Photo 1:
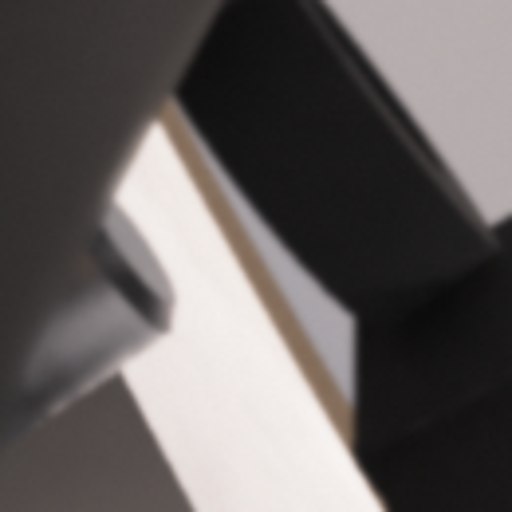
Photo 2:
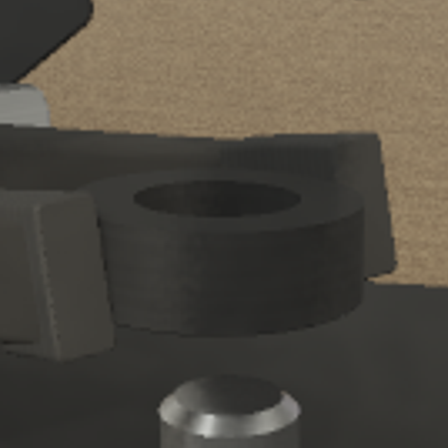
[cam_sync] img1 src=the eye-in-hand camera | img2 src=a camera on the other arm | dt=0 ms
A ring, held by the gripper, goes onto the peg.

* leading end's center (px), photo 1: (259, 163)
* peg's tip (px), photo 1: (130, 239)
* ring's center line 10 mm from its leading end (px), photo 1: (349, 95)
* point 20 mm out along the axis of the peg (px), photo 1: (313, 110)
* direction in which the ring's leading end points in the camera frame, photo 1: [-0.80, 0.60, 0.02]
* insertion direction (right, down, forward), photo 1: [-0.81, 0.58, -0.03]
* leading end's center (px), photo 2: (217, 295)
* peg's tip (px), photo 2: (228, 394)
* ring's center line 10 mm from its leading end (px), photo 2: (217, 217)
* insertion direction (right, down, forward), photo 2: [-0.03, 0.99, 0.15]
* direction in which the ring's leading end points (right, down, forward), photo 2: [-0.03, 1.00, 0.09]
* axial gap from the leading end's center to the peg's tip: 13 mm
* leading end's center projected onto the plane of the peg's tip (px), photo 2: (219, 393)
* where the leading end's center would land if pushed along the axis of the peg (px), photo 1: (136, 250)
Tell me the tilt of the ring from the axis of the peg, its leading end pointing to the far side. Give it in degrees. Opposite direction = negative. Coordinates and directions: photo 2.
-3.5
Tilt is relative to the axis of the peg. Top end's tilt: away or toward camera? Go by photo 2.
away
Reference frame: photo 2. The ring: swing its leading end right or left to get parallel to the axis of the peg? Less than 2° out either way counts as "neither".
neither
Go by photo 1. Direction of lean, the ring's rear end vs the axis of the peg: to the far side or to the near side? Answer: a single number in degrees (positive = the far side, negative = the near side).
-3.2
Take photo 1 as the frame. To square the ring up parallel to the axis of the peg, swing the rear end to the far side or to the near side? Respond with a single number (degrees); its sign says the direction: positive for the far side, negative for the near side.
3.2
